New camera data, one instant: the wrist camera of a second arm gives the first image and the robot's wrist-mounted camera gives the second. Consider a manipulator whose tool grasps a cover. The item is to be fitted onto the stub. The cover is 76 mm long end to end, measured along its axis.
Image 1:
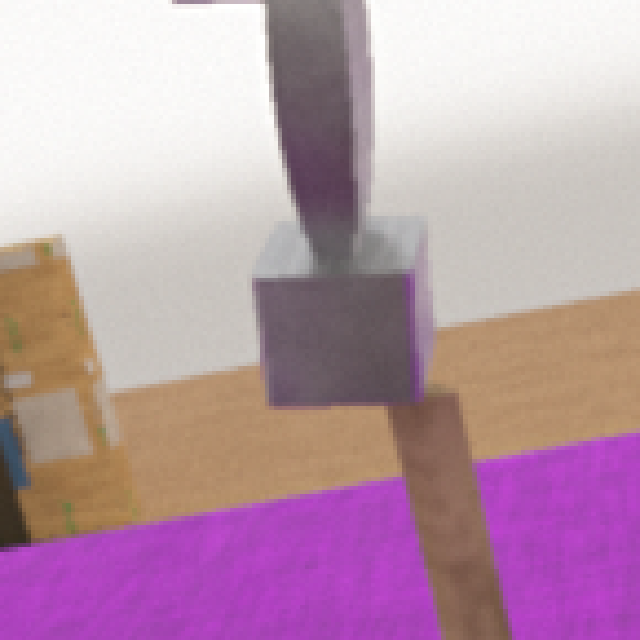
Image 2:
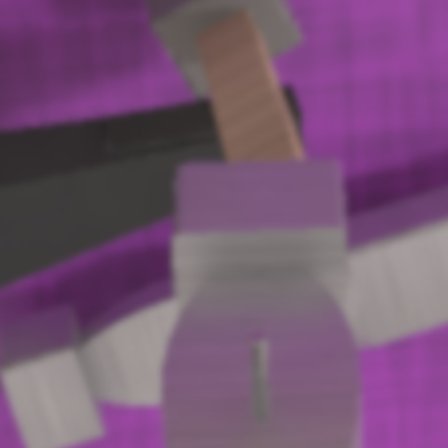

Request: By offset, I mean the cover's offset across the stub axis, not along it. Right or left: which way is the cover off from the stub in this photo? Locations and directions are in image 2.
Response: It's off to the left.
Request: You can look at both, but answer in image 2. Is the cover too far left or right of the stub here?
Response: left
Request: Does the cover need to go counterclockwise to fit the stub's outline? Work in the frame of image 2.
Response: Yes
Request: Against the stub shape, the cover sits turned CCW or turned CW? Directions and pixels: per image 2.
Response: CW
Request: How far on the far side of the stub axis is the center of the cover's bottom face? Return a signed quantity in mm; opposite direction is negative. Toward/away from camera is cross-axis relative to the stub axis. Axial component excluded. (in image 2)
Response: -4.5
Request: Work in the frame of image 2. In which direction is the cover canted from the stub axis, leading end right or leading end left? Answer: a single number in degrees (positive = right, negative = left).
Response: 10
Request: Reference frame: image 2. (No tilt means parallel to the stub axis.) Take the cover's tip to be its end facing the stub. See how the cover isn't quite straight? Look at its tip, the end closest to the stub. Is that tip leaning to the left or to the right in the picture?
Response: Right
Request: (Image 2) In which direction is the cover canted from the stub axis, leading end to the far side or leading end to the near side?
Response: Near side
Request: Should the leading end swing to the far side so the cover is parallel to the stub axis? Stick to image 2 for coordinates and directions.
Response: Yes
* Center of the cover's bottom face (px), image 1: (354, 373)
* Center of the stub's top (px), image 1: (419, 391)
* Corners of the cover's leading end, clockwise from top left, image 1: (291, 343), (436, 338), (423, 405), (265, 411)
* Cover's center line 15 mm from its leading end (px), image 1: (334, 171)
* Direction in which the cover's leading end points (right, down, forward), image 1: [0.04, 0.88, 0.47]
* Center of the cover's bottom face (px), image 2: (260, 212)
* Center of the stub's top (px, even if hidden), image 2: (289, 233)
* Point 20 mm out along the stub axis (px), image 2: (327, 357)
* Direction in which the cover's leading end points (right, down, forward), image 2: [-0.04, -0.45, 0.89]
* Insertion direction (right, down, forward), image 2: [-0.17, -0.30, 0.94]
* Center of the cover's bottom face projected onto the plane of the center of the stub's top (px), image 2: (256, 196)
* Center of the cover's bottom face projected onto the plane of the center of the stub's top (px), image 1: (363, 410)
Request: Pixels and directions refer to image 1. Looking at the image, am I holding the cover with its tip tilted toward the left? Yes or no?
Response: Yes
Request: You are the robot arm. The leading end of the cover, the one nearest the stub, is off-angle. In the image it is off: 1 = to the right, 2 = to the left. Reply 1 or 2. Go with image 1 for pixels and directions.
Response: 2
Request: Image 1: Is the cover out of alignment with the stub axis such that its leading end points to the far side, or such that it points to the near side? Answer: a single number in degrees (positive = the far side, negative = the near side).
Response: 9
